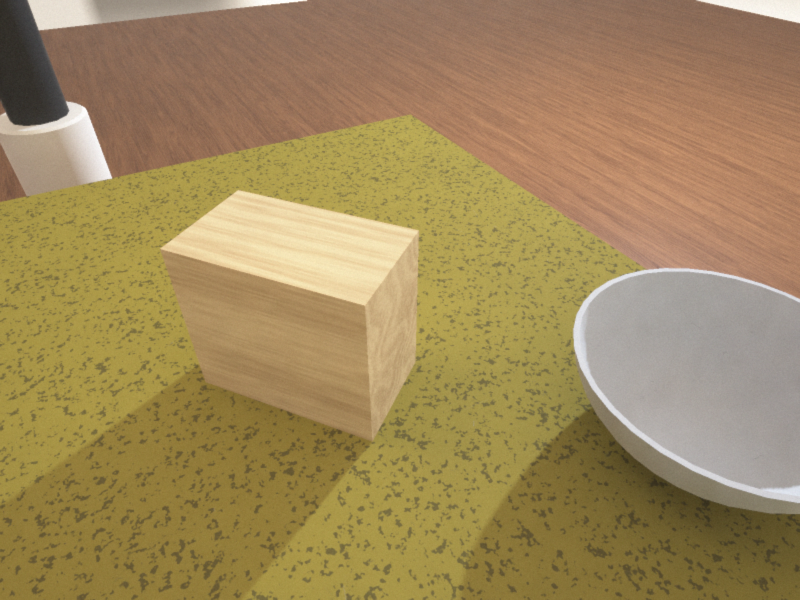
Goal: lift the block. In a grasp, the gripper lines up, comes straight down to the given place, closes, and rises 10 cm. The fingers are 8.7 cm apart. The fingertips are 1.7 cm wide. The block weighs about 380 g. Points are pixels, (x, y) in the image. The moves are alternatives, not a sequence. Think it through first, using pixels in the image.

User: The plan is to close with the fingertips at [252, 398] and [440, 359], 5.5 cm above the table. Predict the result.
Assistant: Way in: clear.
The fingers overlap it by 3.9 cm from their tips.
They meet a corner or a slope.
That's too steep for friction to hold.
Answer: It slips out as the fingers close.

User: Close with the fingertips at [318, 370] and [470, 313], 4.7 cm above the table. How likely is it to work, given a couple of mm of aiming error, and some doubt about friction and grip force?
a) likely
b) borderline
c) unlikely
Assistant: Way in: a finger hits the block at [303, 289].
Answer: c
